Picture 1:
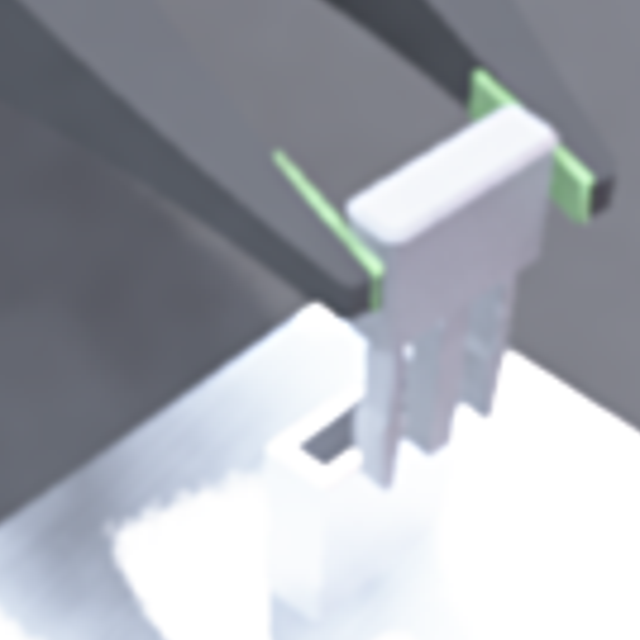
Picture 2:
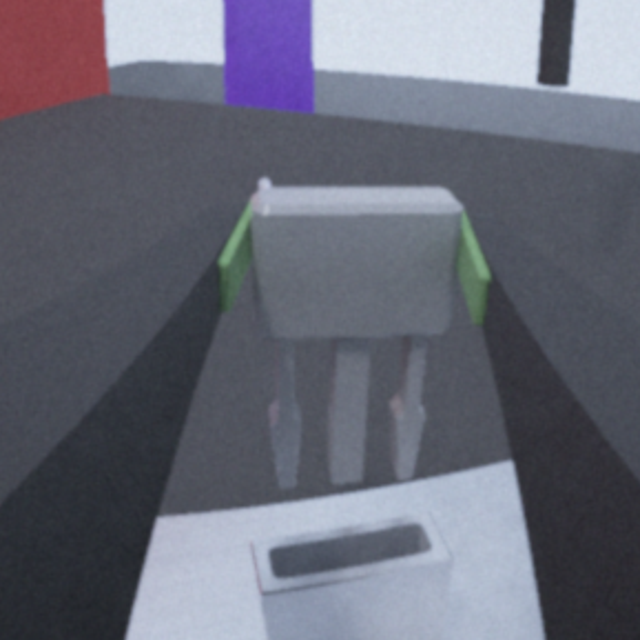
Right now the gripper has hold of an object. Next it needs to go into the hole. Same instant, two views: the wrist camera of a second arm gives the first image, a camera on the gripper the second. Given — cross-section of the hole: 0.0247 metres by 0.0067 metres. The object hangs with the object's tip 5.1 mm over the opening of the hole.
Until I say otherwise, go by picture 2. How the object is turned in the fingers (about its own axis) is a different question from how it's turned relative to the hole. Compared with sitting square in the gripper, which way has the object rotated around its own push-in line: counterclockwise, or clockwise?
It has rotated counterclockwise, by 10 degrees.
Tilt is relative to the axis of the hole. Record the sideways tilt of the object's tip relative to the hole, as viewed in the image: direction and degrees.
Left, 3°
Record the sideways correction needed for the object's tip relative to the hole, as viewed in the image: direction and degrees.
Right, 3°
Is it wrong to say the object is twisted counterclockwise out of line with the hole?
Yes
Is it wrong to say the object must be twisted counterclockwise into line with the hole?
No
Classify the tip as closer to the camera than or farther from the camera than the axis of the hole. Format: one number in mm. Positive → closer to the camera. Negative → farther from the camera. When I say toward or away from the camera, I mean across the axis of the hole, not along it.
-12.7
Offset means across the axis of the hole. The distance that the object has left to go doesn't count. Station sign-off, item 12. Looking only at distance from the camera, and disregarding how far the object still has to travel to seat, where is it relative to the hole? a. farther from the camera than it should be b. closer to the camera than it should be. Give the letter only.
a
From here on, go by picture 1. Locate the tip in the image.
[427, 443]
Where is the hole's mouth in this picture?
[367, 414]
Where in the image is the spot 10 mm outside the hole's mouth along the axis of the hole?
[372, 362]
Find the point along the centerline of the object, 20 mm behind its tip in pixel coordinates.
[437, 337]
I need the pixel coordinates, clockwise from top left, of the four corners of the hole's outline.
[289, 446], [407, 360], [442, 383], [325, 472]
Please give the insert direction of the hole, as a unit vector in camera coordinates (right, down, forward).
[-0.03, 0.56, 0.83]
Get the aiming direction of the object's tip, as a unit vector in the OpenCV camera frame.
[-0.01, 0.53, 0.85]
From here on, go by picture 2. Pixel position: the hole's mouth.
[350, 551]
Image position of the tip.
[344, 473]
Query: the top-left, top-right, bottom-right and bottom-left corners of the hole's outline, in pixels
[266, 547], [420, 521], [434, 550], [273, 580]
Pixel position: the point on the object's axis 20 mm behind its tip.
[349, 371]
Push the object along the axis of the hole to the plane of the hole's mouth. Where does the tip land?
[344, 494]
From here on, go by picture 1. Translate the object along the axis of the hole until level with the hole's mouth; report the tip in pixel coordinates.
[423, 468]
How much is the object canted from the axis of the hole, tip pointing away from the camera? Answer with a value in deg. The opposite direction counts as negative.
2
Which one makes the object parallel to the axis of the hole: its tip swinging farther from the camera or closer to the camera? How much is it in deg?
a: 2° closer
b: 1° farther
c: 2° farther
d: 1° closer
a
